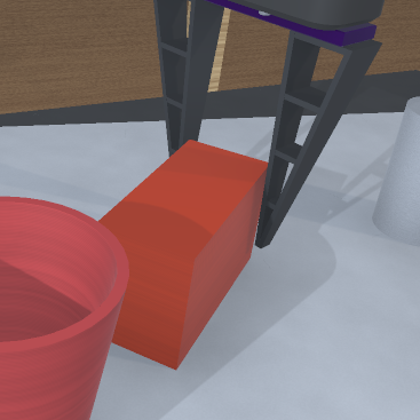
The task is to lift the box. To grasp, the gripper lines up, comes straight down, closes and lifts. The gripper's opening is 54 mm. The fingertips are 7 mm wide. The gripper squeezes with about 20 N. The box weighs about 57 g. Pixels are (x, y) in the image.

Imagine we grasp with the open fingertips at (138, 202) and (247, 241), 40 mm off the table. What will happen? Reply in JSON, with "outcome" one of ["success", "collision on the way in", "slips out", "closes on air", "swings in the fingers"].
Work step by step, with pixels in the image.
Way in: clear.
The fingers overlap it by 16 mm from their tips.
Width at the pads: 42 mm
Once gripped, the pads press on it head-on.
Weight: about 57 g
Center of mass: (183, 243), 1 mm horizontally from the middle of where it's gripped
The pads can hold that.
Answer: {"outcome": "success"}
